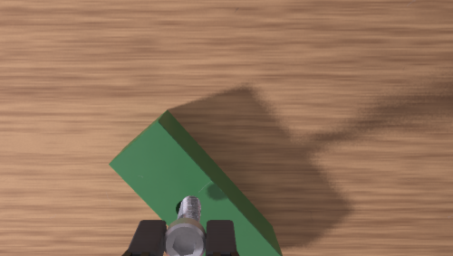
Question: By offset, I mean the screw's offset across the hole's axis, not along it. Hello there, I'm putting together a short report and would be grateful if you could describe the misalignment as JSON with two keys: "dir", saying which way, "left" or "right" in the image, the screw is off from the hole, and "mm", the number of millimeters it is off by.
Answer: {"dir": "right", "mm": 2}

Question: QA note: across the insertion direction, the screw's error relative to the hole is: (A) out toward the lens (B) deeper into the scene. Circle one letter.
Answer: A

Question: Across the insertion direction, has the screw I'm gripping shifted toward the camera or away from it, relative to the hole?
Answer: It has shifted toward the camera.

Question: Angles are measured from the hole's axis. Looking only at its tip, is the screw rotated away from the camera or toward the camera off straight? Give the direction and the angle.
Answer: Away from the camera, 6°
